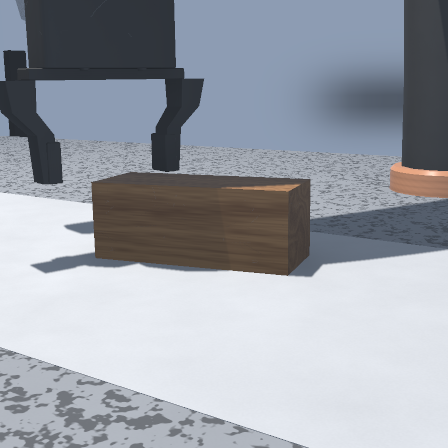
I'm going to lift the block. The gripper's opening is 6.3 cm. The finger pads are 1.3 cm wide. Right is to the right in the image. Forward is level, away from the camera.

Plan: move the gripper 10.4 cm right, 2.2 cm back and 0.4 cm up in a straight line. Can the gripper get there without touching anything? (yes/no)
yes
